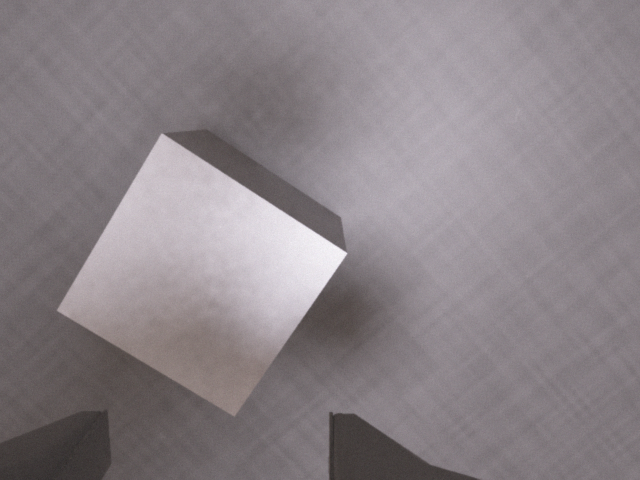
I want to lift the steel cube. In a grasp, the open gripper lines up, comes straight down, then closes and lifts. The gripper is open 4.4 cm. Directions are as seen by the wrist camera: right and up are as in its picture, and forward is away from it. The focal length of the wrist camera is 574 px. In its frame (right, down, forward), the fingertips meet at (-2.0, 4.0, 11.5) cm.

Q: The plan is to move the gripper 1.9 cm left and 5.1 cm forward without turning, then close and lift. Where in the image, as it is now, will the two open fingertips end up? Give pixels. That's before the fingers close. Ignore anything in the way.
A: (107, 376) and (259, 377)

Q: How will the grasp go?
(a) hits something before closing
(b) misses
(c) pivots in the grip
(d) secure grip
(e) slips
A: a
